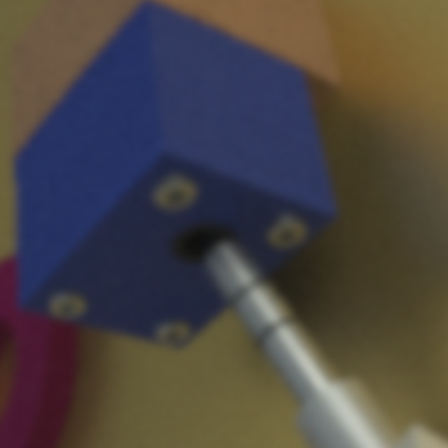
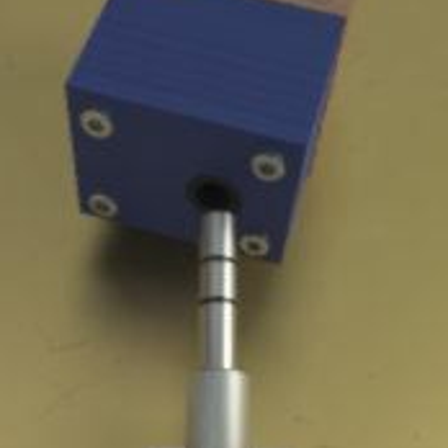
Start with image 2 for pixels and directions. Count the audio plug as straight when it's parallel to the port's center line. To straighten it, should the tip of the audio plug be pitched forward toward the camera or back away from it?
The tip should be pitched back away from the camera.
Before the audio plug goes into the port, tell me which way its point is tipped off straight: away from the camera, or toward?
Toward
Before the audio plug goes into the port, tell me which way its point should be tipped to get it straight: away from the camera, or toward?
Away
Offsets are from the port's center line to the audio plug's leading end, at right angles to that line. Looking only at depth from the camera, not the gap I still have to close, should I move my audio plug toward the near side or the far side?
Toward the near side.
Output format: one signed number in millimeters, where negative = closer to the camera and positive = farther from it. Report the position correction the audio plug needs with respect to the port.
-1.3
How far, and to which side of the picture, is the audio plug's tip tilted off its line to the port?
18° to the left
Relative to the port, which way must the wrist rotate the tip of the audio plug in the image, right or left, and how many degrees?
Right, 18 degrees
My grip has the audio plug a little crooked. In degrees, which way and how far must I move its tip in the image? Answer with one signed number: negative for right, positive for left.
-18°
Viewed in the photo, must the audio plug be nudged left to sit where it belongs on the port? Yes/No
Yes
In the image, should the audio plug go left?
Yes
